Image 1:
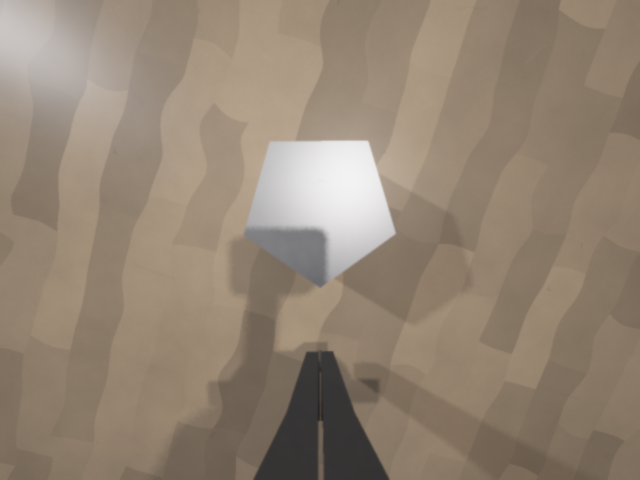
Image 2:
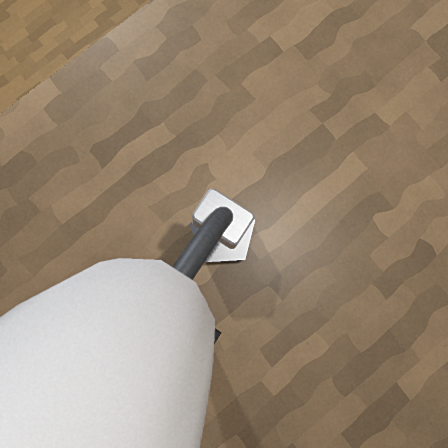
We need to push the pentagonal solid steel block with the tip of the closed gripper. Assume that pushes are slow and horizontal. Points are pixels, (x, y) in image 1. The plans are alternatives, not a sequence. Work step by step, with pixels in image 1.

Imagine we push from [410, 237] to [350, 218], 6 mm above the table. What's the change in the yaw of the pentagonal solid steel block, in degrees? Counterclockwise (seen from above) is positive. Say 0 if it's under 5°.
Center of mass: [319, 210]
Looking along the push, its line passes 1 mm right of the center of mass.
That leaves almost no lever to turn it.
Answer: 0

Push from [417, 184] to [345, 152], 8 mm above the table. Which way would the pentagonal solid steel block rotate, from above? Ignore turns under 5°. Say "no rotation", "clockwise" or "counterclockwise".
Center of mass: [319, 210]
Looking along the push, its line passes 32 mm right of the center of mass.
Pushing on the right turns it counterclockwise.
Answer: counterclockwise

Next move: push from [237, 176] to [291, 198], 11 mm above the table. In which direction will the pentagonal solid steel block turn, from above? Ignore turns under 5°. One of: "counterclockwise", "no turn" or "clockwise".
Center of mass: [319, 210]
Looking along the push, its line passes 1 mm left of the center of mass.
That leaves almost no lever to turn it.
Answer: no turn

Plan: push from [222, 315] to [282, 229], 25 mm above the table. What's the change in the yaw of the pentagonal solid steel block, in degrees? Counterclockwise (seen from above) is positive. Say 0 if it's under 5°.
Center of mass: [319, 210]
Looking along the push, its line passes 9 mm left of the center of mass.
Pushing on the left turns it clockwise.
Answer: -7

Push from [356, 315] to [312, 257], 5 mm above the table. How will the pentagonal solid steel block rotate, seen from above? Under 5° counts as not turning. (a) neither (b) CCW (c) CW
Center of mass: [319, 210]
Looking along the push, its line passes 18 mm left of the center of mass.
Pushing on the left turns it clockwise.
Answer: c

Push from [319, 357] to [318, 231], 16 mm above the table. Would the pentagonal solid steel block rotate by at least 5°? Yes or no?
Center of mass: [319, 210]
The line of the push goes through the center of mass.
That leaves almost no lever to turn it.
Answer: No
